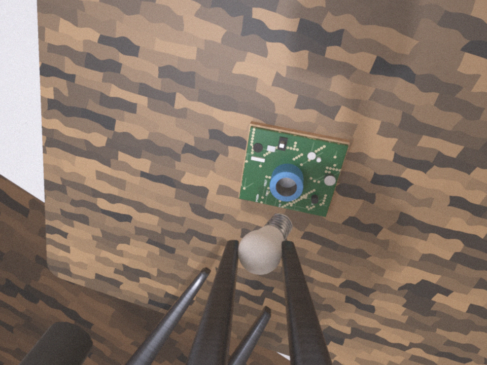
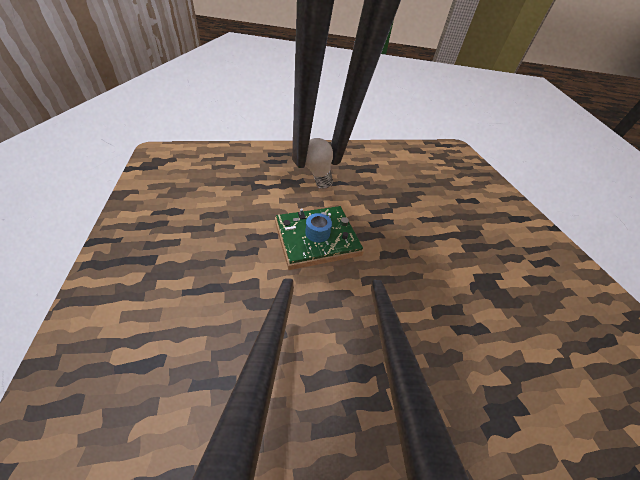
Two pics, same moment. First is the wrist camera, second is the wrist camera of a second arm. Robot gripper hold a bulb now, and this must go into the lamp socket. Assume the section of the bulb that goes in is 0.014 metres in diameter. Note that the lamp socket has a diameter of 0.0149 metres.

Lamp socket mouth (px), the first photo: (286, 187)
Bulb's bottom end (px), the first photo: (282, 223)
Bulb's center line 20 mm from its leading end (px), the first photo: (267, 242)
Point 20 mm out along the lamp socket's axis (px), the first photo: (284, 201)
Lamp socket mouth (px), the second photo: (319, 221)
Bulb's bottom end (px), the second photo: (324, 182)
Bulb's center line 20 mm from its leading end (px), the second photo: (319, 163)
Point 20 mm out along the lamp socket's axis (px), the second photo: (321, 204)
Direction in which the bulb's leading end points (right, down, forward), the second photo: [0.20, 0.54, 0.82]
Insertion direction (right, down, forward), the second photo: [-0.09, 0.69, 0.72]
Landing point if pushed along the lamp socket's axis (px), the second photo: (319, 222)
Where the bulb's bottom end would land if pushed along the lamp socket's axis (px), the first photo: (286, 188)
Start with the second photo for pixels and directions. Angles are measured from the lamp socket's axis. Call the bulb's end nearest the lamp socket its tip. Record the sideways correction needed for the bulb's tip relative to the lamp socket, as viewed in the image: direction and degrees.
Left, 15.6°
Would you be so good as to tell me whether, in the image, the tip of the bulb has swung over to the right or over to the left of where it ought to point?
It has swung 15.6° over to the right.
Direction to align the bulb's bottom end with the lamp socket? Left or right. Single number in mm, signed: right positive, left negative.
0
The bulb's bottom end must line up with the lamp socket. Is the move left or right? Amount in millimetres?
0 mm
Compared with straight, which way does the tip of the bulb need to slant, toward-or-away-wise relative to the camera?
Toward the camera
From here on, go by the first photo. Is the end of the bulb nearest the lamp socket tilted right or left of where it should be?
right
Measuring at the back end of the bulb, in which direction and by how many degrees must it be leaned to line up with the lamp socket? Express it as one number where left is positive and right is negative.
-19.5°
